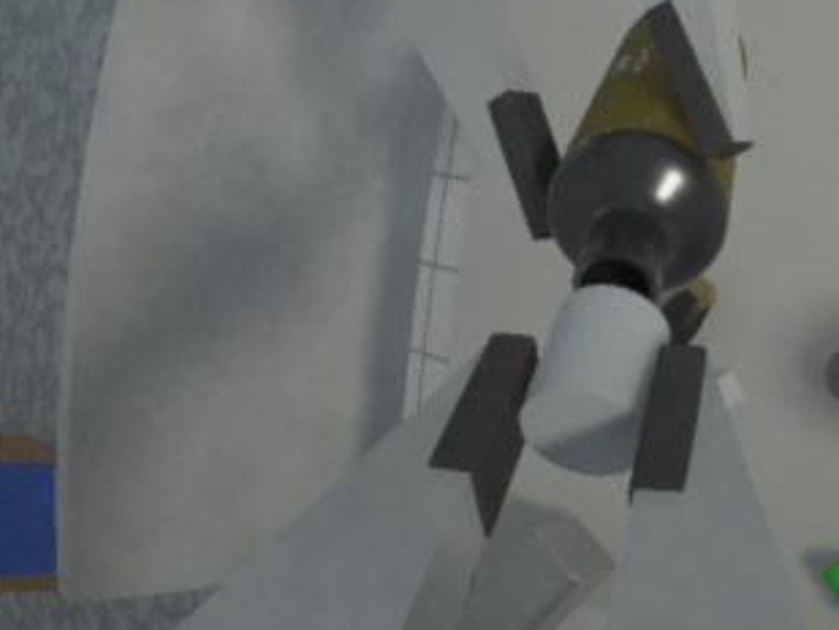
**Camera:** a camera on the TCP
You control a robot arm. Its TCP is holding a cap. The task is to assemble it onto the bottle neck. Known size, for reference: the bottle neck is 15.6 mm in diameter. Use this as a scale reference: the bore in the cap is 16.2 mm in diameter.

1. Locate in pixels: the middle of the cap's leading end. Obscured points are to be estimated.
(612, 329)
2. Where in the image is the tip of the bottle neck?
(614, 289)
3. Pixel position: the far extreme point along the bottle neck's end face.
(605, 322)
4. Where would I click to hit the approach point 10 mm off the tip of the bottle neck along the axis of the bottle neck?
(605, 322)
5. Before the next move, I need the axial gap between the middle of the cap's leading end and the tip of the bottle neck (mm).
13.0 mm
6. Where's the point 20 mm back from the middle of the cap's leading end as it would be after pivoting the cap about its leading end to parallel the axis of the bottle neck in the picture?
(591, 408)
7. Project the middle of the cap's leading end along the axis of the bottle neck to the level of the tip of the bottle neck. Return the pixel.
(624, 285)
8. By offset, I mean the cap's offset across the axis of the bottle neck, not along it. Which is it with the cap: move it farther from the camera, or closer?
Move it farther from the camera, 1.3 mm.
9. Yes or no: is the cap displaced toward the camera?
Yes
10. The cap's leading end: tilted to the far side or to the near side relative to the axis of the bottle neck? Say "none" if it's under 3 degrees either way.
near side
